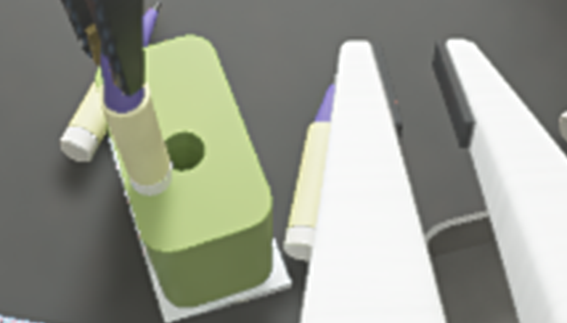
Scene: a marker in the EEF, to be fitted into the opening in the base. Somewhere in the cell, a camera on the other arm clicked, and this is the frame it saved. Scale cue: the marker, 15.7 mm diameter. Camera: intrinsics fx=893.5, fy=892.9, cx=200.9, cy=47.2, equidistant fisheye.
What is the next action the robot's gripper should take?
Swing the marker's rear end 2.2° farther from the camera, pivoting on its leading end. Shift the marker 13.3 mm right and 7.0 mm farther from the camera. Then guide it straight in.

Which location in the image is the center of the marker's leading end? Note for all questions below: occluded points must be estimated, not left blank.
[151, 176]

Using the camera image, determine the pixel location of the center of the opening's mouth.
[183, 151]

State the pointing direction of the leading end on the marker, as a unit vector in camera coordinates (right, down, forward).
[0.09, 0.53, 0.84]

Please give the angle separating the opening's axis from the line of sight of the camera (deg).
28.3

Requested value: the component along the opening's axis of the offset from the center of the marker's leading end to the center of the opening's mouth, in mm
0.4

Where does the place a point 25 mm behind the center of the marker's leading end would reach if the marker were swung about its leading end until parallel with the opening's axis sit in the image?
[141, 143]

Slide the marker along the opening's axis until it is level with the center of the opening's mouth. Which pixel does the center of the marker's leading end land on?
[151, 176]

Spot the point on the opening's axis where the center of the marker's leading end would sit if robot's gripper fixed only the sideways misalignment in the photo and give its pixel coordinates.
[182, 150]

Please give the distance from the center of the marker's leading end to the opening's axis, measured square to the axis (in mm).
15.1
